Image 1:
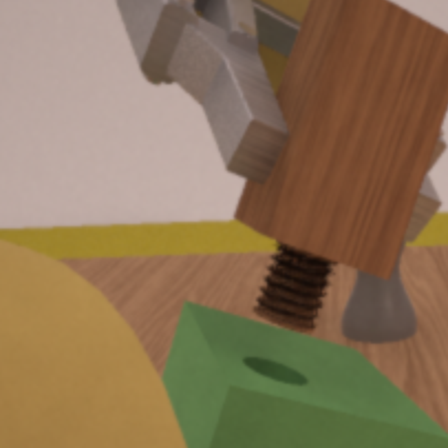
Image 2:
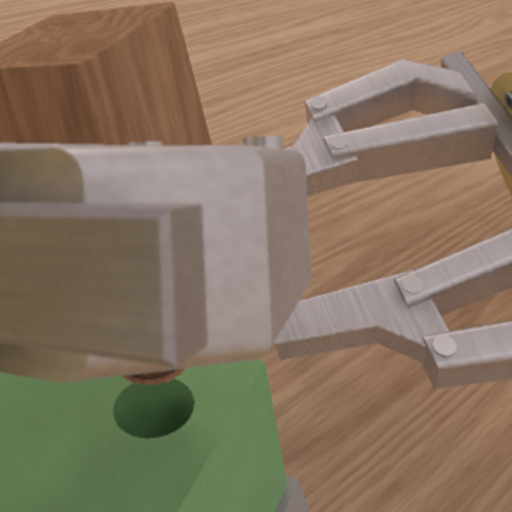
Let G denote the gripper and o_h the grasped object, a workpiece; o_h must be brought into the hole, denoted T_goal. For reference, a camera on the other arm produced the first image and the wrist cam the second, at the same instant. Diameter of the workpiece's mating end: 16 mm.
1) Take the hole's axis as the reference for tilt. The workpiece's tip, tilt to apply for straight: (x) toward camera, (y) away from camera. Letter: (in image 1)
y

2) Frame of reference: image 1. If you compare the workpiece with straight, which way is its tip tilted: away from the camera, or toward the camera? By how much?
Toward the camera, 2.1 degrees

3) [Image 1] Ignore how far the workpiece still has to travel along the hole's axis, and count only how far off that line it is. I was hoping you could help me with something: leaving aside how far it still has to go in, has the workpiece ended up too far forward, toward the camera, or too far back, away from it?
forward

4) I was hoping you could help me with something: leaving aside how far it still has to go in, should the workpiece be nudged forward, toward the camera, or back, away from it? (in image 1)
back

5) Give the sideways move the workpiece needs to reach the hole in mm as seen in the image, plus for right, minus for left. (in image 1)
+2 mm

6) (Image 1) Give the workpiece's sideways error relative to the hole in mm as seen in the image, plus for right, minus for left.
-2 mm

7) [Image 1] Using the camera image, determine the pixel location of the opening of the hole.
[275, 370]

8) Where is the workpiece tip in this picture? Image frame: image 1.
[282, 321]

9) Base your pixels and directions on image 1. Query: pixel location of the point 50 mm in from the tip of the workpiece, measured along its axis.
[358, 104]

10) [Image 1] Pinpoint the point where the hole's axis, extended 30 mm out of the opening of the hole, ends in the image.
[317, 251]

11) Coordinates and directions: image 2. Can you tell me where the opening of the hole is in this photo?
[153, 405]

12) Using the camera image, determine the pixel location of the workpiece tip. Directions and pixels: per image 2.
[154, 357]

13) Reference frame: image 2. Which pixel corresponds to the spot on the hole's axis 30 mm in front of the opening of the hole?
[122, 281]

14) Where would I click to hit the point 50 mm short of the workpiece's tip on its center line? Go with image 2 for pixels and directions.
[90, 128]

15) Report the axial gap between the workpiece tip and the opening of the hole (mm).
12 mm

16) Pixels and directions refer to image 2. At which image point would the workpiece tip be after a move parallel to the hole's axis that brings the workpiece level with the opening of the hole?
[166, 406]

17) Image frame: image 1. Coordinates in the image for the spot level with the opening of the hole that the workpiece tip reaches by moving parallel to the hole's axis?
[266, 369]

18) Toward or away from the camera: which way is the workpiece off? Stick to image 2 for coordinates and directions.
Toward the camera
